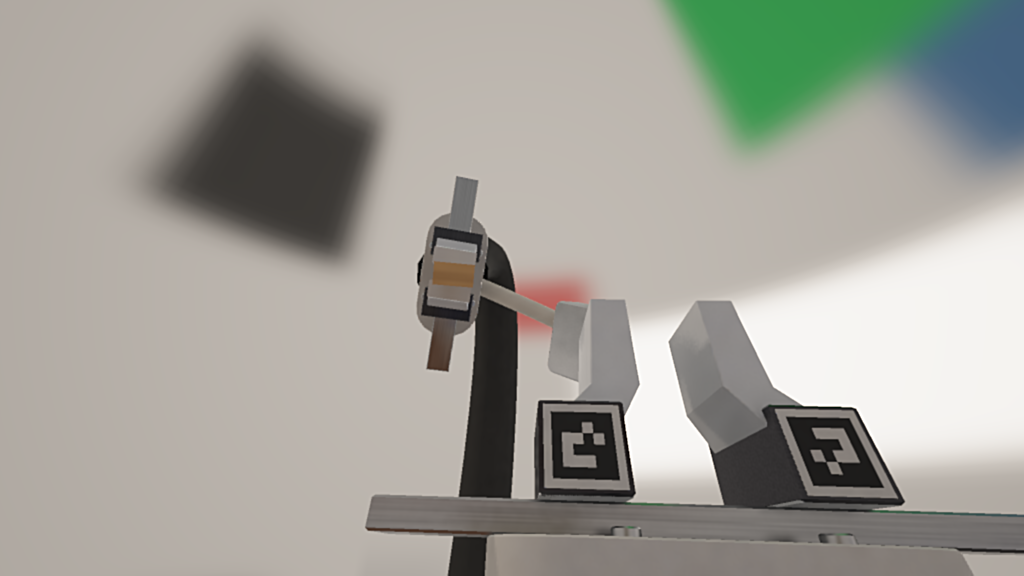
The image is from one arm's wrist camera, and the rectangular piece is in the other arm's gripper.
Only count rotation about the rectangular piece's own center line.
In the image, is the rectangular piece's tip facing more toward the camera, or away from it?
Toward
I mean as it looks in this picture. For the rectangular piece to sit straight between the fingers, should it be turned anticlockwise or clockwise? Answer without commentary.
Clockwise
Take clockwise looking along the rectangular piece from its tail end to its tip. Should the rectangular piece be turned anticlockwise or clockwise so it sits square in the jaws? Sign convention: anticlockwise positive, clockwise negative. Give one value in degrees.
4
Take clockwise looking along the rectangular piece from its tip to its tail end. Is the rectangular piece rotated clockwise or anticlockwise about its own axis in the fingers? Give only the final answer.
Anticlockwise
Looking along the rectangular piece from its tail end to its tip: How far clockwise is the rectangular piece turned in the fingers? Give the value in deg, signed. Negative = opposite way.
4
